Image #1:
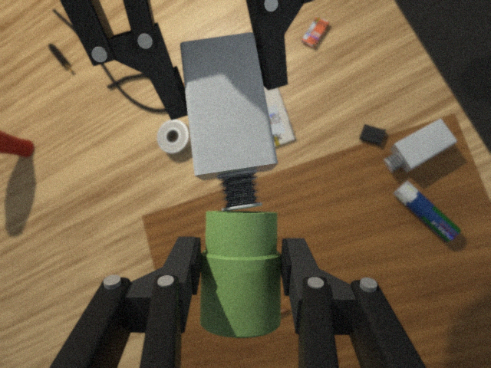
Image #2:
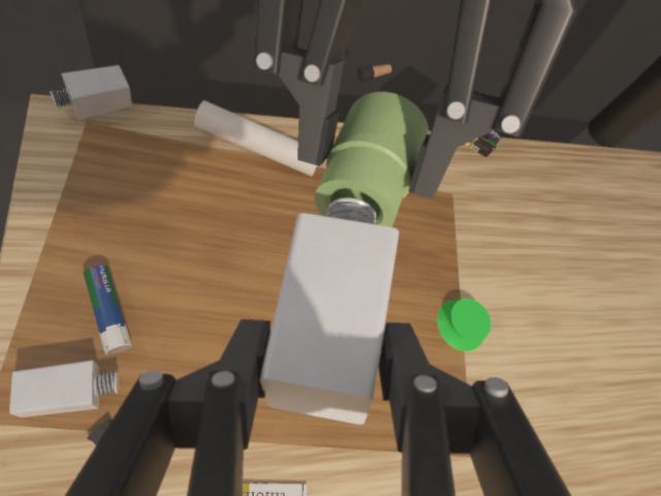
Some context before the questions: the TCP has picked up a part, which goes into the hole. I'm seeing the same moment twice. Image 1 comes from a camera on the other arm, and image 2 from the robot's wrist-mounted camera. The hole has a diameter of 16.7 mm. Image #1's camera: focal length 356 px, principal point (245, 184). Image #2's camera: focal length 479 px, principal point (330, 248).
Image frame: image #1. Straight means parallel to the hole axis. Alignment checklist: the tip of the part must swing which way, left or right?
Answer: left
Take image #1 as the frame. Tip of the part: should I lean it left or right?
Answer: Left.
